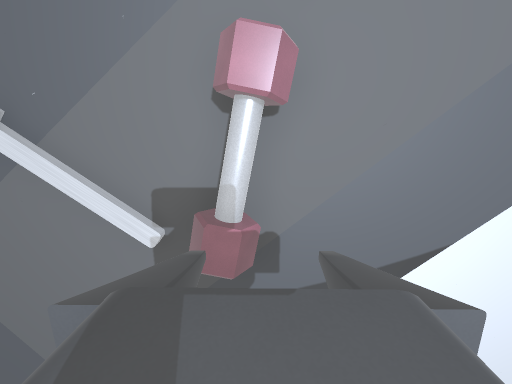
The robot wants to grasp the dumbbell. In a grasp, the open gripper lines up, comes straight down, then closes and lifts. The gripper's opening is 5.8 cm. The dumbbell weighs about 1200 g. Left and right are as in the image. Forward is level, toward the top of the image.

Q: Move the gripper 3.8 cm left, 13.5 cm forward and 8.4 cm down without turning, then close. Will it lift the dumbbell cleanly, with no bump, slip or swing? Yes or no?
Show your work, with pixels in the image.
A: Open fingertips: (172, 32) and (250, 31)
Their height above the table: 2.7 cm
Way in: a finger hits the dumbbell at (249, 20).
Answer: No
